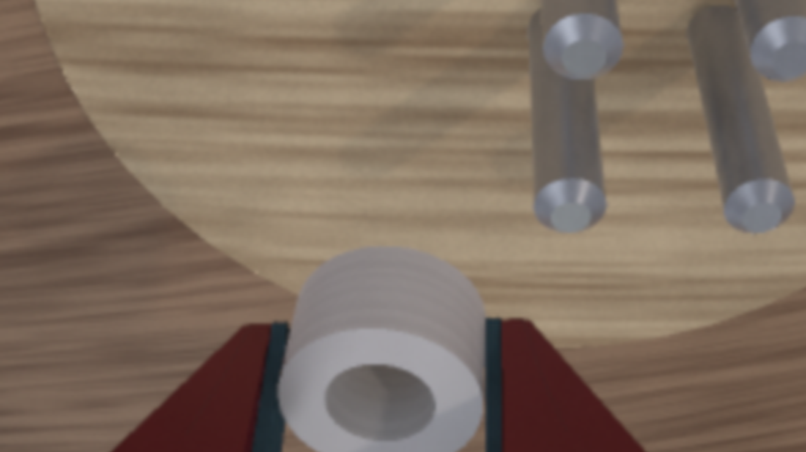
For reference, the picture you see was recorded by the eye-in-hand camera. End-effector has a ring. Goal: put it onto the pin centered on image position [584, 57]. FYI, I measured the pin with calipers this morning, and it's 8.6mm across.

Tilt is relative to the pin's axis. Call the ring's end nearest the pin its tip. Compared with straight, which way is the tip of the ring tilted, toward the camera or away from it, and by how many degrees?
Away from the camera, 5°
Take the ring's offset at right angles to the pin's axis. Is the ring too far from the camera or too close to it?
Too far from the camera, by 8.8 mm.
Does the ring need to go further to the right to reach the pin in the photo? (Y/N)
Y
